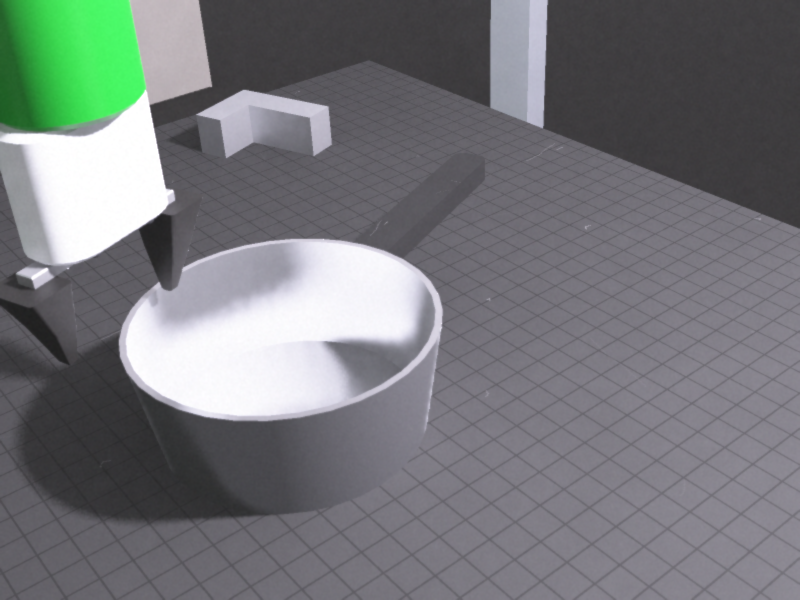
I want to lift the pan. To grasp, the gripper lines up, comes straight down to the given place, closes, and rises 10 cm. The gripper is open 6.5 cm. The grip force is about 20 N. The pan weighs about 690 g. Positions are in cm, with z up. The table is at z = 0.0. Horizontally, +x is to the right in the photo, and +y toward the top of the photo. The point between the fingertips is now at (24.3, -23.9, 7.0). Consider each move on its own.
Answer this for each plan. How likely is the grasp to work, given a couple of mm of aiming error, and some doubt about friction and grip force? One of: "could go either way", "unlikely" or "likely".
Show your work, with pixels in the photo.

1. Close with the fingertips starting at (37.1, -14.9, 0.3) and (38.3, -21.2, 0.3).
Open fingertips: (394, 320) and (415, 386)
Their height above the table: 0.3 cm
Way in: a finger hits the pan at (392, 233).
Answer: unlikely

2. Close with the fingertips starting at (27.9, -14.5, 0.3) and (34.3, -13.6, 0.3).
Open fingertips: (240, 323) and (347, 311)
Their height above the table: 0.3 cm
Way in: a finger hits the pan at (364, 233).
Answer: unlikely
